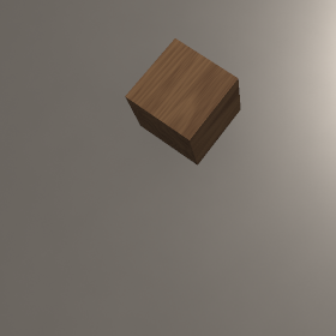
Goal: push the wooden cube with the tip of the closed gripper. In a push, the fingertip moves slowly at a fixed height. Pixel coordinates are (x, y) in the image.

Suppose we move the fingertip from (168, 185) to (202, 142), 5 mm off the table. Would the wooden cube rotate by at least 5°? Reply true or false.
true
